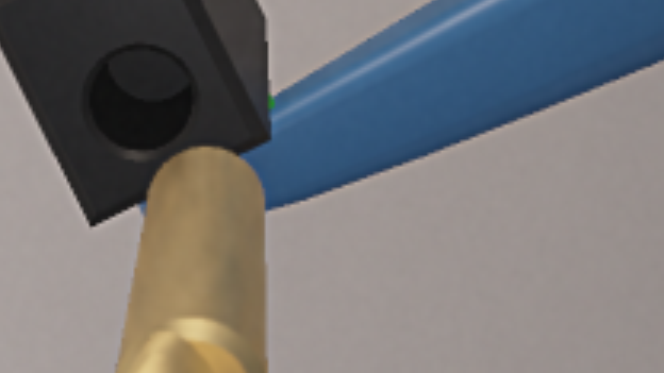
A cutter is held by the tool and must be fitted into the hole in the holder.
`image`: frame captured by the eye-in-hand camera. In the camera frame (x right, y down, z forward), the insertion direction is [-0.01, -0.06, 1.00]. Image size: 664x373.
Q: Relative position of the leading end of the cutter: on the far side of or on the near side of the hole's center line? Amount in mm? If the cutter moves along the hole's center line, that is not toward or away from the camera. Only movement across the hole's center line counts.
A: Far side, 1.6 mm

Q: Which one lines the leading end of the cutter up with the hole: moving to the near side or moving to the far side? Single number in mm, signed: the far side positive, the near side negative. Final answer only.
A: -1.6

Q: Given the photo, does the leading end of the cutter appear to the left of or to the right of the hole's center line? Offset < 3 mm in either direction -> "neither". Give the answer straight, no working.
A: Right

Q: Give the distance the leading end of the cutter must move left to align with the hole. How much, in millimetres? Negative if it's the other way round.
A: 8.2

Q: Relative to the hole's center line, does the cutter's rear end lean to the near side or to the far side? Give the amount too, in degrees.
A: Far side, 1.9°

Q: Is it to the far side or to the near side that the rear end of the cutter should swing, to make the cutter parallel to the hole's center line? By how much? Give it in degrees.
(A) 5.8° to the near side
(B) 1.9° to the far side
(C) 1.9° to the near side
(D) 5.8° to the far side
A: C

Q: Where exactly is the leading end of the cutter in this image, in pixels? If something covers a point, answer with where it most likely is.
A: (206, 200)

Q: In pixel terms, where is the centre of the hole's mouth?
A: (140, 102)

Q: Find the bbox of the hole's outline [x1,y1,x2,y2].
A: [88, 51, 192, 153]

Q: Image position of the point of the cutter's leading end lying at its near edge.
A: (214, 155)

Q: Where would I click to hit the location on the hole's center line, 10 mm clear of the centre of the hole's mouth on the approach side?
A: (134, 126)

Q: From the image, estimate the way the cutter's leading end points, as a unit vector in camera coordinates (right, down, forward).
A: [-0.01, -0.09, 1.00]

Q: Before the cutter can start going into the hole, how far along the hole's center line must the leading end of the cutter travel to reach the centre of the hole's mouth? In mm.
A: Hard to tell from nearly end-on: about 13 to 33 mm. A look from the side would settle it.

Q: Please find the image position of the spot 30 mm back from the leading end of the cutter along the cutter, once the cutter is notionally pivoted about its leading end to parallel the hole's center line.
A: (195, 322)

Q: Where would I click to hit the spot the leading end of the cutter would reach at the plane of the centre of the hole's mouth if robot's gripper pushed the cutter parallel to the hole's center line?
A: (212, 129)

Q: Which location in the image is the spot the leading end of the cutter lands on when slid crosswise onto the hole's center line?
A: (123, 168)
